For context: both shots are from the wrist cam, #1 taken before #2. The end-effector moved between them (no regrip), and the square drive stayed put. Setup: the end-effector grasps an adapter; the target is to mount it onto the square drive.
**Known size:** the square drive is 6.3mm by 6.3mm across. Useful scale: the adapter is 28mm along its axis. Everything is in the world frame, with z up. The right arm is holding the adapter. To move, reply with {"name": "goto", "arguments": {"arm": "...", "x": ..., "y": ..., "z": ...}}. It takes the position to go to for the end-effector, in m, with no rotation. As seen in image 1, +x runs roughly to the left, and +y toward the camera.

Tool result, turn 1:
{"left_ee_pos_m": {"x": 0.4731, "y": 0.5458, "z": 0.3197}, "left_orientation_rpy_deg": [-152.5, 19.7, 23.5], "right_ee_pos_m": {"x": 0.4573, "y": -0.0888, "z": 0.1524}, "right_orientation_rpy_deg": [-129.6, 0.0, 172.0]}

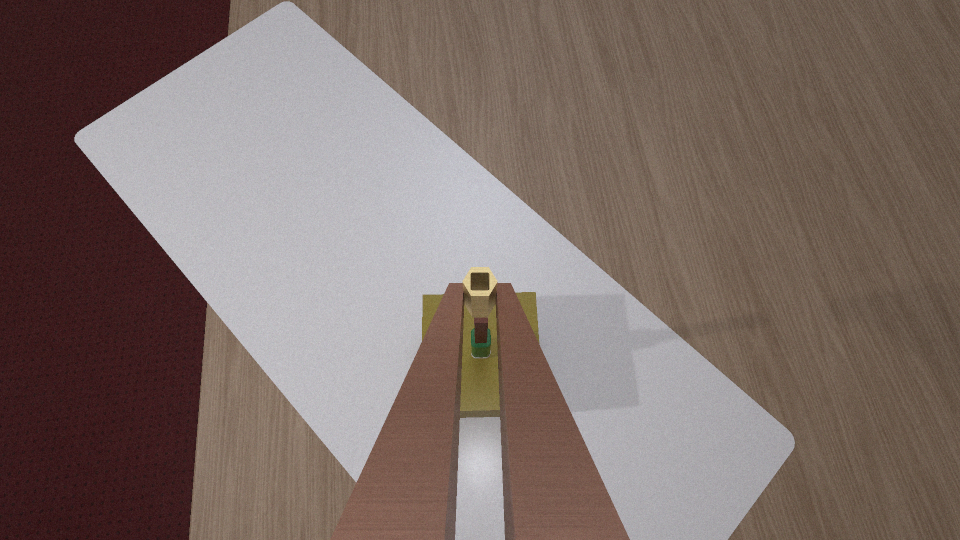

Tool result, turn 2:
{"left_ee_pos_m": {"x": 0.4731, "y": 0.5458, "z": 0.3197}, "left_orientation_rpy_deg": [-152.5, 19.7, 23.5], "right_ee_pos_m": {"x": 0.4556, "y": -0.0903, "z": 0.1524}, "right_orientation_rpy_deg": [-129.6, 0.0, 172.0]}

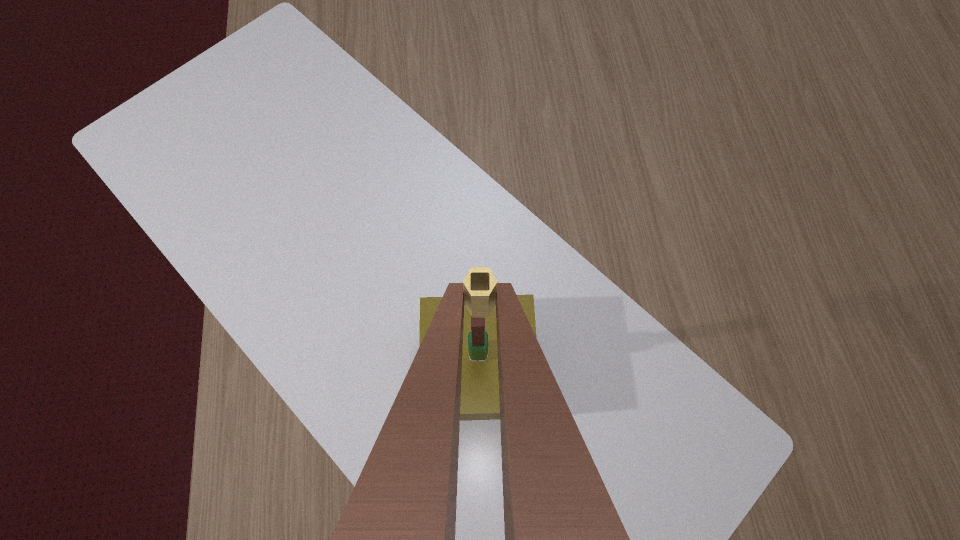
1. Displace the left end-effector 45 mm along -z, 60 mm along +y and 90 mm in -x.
{"name": "goto", "arguments": {"arm": "left", "x": 0.3831, "y": 0.6058, "z": 0.2747}}
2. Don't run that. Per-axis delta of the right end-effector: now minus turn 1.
{"x": -0.0017, "y": -0.0015, "z": 0.0000}
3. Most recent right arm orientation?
[-129.6, 0.0, 172.0]
